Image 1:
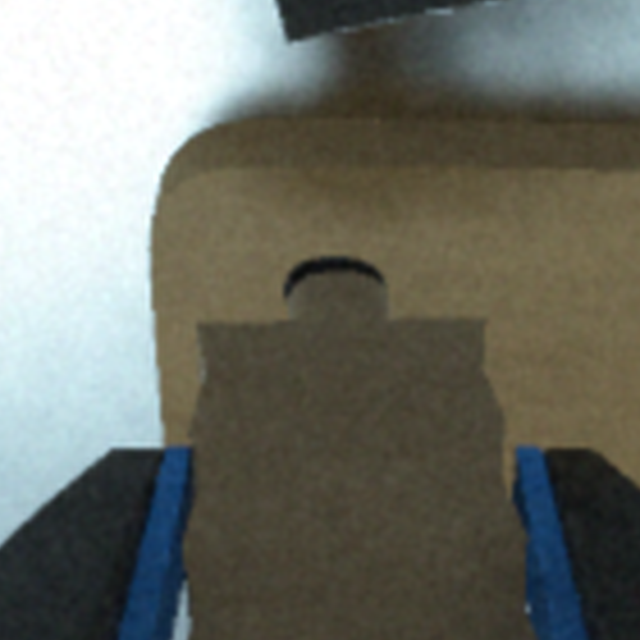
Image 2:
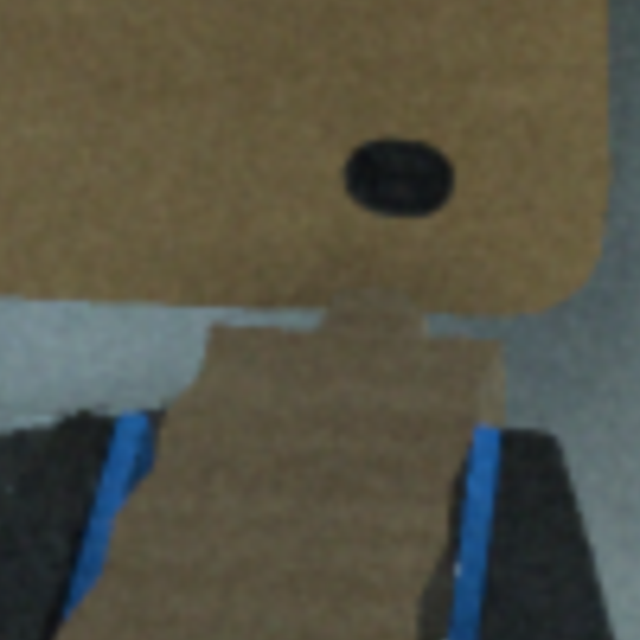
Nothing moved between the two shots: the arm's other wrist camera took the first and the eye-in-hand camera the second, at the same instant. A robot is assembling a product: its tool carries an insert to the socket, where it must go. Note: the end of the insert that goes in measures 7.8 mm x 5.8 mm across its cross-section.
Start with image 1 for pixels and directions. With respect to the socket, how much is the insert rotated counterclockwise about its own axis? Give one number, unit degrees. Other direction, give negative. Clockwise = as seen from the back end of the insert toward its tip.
0.0
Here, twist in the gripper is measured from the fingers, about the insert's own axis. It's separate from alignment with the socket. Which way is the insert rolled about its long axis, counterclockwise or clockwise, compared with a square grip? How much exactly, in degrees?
0.0°
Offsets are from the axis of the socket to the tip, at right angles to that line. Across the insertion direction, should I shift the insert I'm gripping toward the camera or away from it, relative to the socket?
I should shift it away from the camera.
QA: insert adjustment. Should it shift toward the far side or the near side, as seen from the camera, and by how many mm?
Far side, 6 mm
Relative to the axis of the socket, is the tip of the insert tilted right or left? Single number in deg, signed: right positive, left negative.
-2.4
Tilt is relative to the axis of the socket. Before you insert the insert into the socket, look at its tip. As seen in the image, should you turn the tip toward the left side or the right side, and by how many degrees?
The right side, 2.4 degrees
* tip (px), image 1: (338, 303)
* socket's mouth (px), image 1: (335, 290)
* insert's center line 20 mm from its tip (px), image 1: (348, 464)
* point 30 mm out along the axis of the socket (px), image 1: (329, 519)
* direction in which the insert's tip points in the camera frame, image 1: [-0.04, -0.65, 0.76]
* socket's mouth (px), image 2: (399, 178)
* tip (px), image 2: (376, 321)
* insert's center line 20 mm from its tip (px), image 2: (321, 469)
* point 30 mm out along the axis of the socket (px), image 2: (337, 379)
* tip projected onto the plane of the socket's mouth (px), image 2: (397, 248)
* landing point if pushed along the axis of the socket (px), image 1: (339, 228)
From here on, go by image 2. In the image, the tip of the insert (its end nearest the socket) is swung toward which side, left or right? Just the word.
right
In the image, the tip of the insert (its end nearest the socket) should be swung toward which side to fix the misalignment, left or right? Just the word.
left
